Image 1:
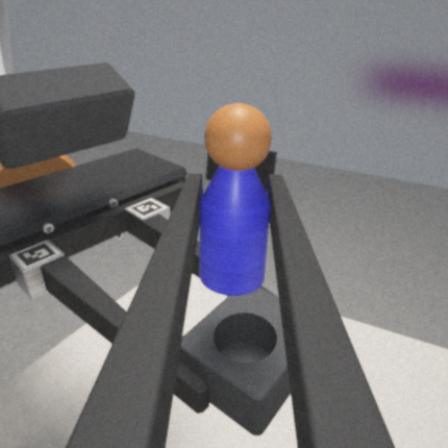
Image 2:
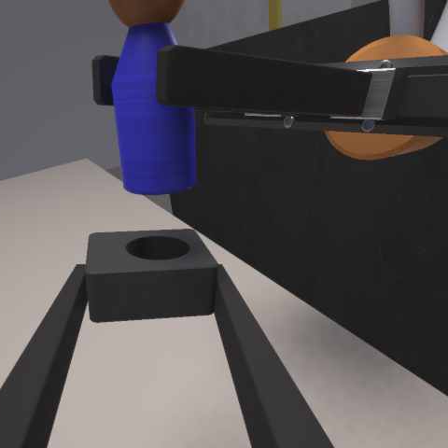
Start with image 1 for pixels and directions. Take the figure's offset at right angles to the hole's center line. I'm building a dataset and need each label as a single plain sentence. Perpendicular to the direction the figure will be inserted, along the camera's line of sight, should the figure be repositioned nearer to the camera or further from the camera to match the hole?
It should be repositioned nearer to the camera.
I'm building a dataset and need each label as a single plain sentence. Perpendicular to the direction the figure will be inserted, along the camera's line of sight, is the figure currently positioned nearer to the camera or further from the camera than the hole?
It is positioned further from the camera.
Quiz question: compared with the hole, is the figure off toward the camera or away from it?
Away from it
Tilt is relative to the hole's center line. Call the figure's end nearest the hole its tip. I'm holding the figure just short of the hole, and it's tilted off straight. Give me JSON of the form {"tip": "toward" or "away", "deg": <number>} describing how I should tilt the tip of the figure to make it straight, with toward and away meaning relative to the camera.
{"tip": "away", "deg": 5}
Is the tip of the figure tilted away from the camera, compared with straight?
No
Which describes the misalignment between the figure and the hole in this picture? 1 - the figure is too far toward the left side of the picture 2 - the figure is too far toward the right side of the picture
1
